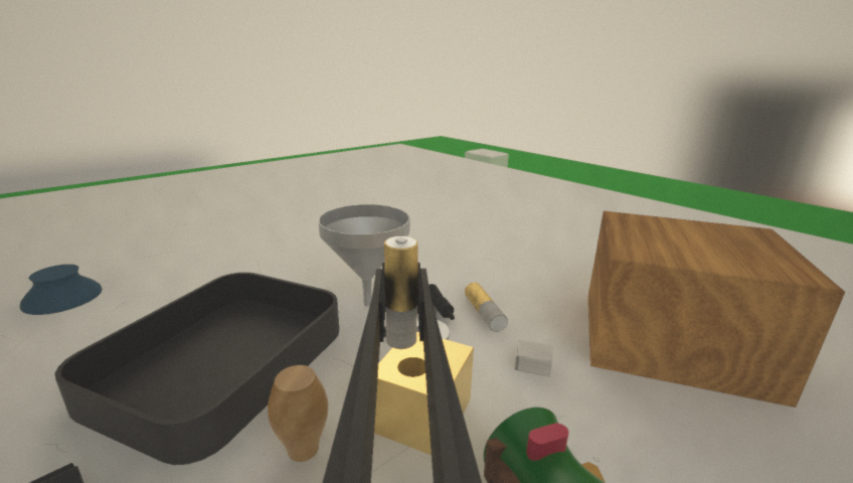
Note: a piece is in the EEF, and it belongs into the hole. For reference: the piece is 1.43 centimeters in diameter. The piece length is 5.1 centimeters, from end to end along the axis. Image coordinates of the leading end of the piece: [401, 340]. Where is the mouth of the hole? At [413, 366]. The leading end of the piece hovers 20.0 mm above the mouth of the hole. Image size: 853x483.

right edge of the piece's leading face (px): [416, 340]
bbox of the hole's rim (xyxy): [397, 356, 428, 377]
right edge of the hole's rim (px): [428, 366]
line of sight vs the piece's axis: 54°
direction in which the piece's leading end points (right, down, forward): [-0.02, 0.92, 0.38]
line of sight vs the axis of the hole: 52°
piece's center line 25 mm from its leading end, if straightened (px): [401, 293]
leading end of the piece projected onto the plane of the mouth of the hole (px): [401, 375]
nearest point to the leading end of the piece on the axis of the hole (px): [413, 332]
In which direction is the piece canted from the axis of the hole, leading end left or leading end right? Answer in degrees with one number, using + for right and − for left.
0
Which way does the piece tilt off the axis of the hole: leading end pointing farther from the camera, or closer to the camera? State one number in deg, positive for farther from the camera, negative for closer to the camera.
0
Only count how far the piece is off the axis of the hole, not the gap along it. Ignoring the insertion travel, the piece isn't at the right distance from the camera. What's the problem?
It's too close to the camera.
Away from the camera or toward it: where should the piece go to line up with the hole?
Away from it
